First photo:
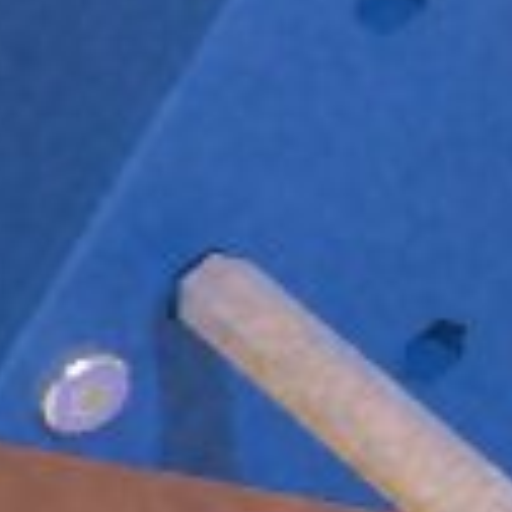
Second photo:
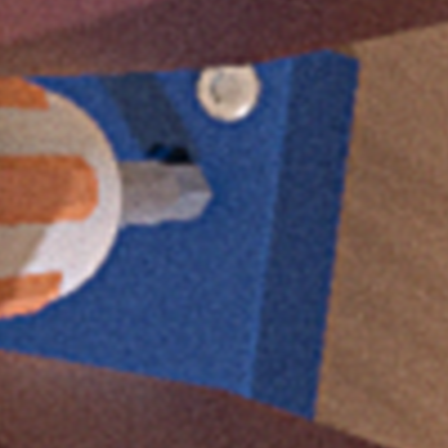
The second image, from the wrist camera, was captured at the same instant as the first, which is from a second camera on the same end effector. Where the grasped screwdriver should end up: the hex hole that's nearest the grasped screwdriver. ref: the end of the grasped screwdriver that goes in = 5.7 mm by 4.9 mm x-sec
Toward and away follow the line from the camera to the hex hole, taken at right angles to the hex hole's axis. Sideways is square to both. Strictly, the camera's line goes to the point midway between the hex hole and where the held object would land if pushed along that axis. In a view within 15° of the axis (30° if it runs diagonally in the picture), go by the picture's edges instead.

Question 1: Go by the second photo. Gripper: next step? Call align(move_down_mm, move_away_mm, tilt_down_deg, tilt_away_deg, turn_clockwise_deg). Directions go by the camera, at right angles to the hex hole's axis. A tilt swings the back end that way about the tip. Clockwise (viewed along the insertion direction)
align(-1.5, 3.2, -2, 1, 4)
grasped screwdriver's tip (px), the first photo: (211,286)
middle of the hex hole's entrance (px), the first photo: (207,287)
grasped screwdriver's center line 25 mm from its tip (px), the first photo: (453,494)
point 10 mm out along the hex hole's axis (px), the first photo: (297,369)
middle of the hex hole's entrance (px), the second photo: (166,173)
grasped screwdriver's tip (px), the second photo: (184,191)
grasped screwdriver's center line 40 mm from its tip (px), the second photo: (20,195)
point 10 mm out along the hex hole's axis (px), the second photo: (128,169)
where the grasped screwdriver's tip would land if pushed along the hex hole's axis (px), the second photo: (196,192)
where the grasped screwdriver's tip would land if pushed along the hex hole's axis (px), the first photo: (181,259)
